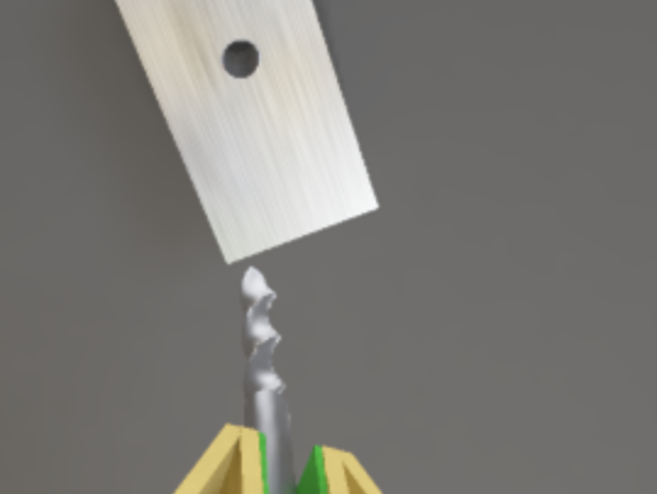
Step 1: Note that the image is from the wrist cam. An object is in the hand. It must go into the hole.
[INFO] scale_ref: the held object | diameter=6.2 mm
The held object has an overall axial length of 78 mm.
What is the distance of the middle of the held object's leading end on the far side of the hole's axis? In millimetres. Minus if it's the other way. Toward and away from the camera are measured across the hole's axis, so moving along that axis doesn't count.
32.9
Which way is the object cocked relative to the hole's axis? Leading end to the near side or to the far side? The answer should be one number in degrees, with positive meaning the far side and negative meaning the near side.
1
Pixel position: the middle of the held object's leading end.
(257, 282)
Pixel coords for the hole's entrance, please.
(240, 60)
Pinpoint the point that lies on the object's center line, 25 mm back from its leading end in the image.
(261, 348)
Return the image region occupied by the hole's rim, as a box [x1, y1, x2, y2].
[222, 40, 259, 79]
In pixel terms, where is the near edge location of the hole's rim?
(238, 40)
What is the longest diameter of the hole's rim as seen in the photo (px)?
39 px
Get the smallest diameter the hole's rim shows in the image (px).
37 px
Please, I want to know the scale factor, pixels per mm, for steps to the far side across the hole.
5.9
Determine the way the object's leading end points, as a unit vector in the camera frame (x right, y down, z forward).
[0.02, -0.56, 0.83]
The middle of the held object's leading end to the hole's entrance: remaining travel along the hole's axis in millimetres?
Unclear from nearly end-on: roughly 16 to 36 mm. A look from the side would help.
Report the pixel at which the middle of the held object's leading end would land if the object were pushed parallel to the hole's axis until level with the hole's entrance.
(252, 235)
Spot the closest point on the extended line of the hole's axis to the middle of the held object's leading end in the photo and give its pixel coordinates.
(244, 93)
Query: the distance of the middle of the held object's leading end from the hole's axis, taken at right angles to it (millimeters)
32.9 mm
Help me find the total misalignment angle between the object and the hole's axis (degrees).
2 degrees
